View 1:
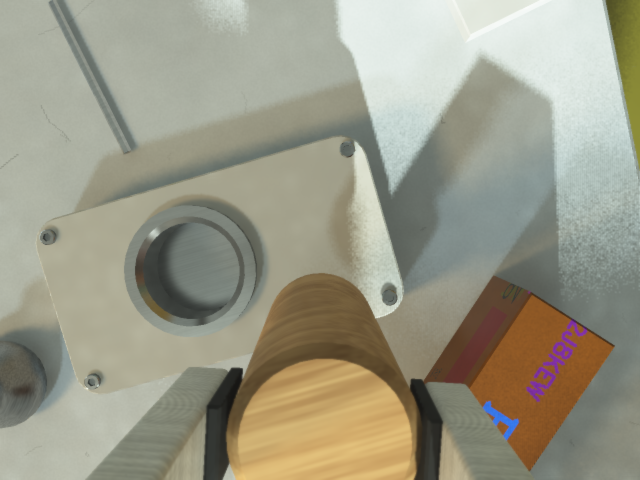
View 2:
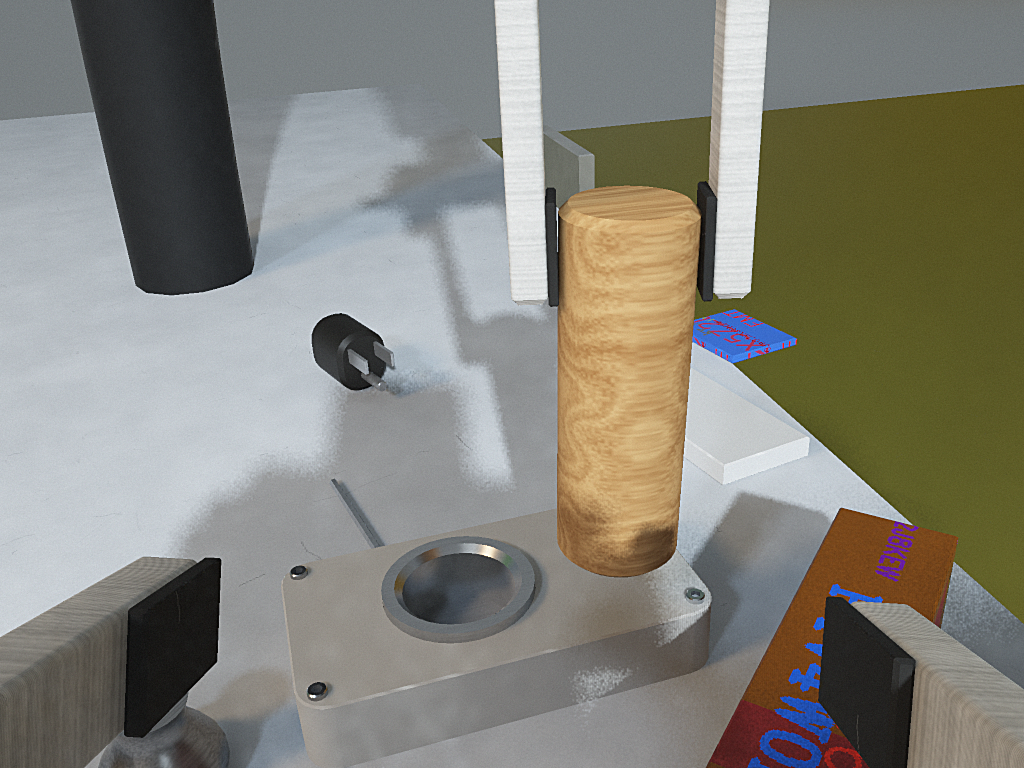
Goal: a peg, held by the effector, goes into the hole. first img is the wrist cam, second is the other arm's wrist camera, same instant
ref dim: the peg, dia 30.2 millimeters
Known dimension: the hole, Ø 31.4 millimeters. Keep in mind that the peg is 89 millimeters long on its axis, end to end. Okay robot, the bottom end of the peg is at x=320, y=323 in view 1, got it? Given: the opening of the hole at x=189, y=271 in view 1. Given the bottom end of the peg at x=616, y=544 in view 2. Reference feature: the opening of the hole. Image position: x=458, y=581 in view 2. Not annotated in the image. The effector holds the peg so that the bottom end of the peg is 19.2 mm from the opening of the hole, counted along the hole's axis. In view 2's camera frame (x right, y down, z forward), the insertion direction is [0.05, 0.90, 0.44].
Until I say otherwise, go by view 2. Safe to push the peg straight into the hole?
Not yet. Move the peg 42.4 mm left and 12.9 mm away from the camera. Then guide it straight in.

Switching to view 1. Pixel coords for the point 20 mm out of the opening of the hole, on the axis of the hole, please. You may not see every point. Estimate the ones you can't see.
x=173, y=278

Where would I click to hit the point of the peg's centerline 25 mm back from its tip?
x=321, y=344

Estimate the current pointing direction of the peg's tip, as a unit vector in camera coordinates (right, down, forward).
[-0.01, -0.07, 1.00]

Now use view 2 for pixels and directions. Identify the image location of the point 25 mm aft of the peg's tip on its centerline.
x=619, y=460

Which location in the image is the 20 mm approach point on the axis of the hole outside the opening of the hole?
x=452, y=521

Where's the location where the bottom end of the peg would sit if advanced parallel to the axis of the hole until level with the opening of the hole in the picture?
x=616, y=604

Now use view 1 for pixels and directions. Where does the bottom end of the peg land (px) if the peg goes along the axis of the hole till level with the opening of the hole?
x=321, y=312
